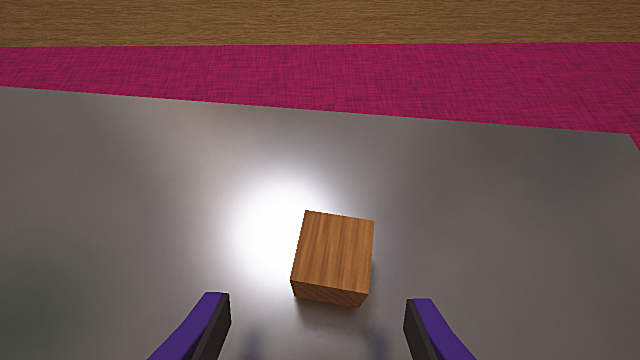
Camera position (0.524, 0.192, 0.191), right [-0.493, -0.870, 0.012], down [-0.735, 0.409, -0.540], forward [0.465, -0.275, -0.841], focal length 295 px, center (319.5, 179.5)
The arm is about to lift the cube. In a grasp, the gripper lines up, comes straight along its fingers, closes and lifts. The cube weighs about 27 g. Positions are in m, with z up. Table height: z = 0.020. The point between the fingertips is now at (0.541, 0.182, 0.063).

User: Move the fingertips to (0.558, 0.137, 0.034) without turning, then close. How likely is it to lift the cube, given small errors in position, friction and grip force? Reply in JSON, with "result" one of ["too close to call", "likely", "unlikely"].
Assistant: {"result": "unlikely"}

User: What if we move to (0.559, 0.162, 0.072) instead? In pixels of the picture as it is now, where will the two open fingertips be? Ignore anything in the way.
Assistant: (255, 239) and (420, 244)

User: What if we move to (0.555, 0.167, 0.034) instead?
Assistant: (262, 278) and (397, 282)

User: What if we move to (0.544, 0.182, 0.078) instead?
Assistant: (217, 293) and (409, 299)

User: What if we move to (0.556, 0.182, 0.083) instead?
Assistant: (203, 260) and (392, 266)

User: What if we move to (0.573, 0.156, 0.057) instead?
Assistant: (260, 222) and (402, 226)

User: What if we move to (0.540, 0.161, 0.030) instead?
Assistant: (285, 300) and (421, 304)

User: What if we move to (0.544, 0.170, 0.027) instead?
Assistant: (267, 303) and (402, 308)
